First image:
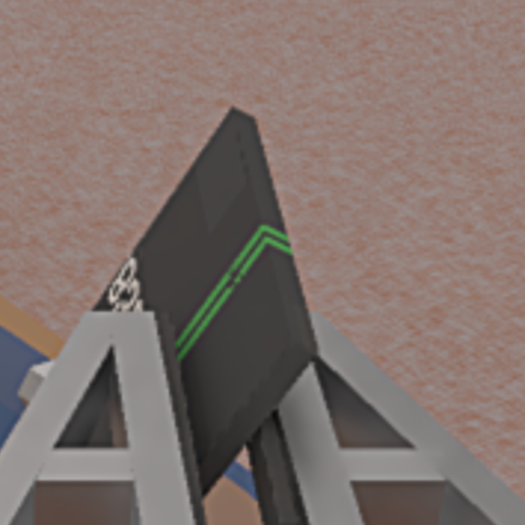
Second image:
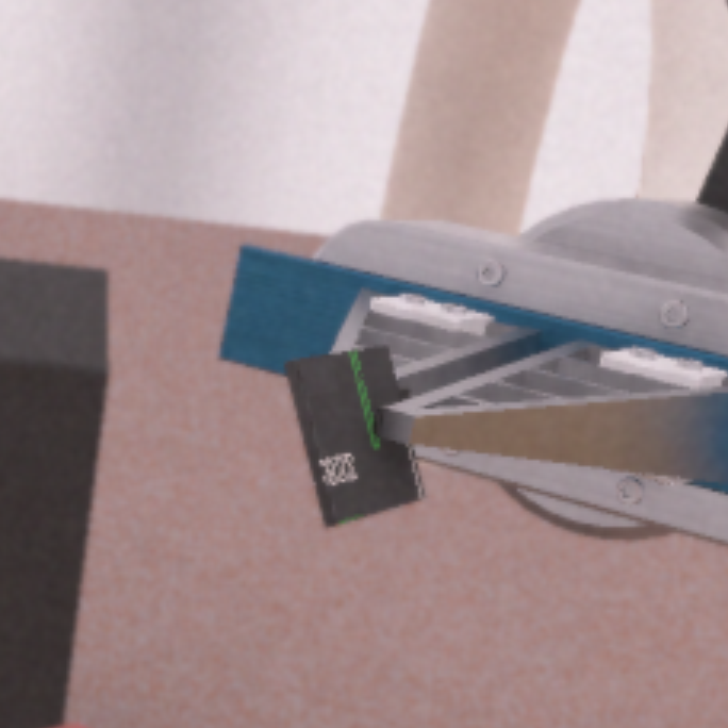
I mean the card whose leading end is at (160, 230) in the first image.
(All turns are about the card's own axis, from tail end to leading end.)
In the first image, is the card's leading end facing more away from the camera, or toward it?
Away
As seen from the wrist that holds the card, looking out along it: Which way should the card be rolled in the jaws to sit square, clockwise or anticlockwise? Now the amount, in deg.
Anticlockwise, 27.7°
